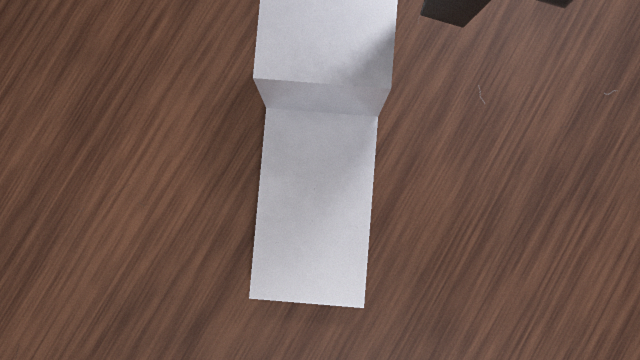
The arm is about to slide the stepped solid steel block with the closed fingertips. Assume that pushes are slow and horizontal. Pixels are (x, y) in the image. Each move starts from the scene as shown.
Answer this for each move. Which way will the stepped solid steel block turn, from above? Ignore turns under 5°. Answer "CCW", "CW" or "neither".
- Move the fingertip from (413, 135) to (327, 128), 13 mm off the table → neither
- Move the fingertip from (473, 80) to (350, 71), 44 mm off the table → CCW
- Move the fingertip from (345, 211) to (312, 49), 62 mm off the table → neither
